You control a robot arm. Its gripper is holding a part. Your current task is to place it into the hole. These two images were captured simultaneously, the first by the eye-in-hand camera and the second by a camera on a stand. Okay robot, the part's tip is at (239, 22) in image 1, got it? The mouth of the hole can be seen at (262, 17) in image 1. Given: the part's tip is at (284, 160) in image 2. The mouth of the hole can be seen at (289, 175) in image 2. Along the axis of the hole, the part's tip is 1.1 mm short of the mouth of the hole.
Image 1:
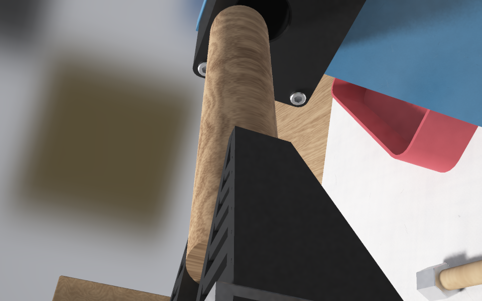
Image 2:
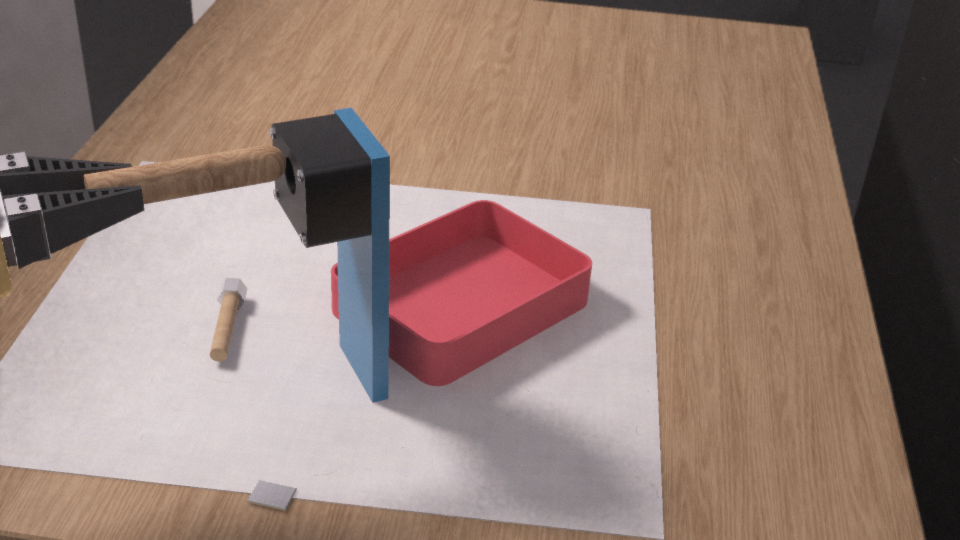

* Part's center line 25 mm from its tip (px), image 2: (243, 167)
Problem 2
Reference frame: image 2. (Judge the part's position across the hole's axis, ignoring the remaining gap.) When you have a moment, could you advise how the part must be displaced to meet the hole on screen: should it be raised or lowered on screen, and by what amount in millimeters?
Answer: Lowered, 9 mm
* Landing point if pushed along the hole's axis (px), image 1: (239, 21)
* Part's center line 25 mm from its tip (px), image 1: (239, 54)
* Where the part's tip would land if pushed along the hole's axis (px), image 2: (286, 160)
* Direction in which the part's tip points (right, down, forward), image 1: [0.00, -0.66, 0.75]
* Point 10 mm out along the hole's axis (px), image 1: (262, 28)
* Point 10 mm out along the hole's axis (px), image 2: (273, 178)
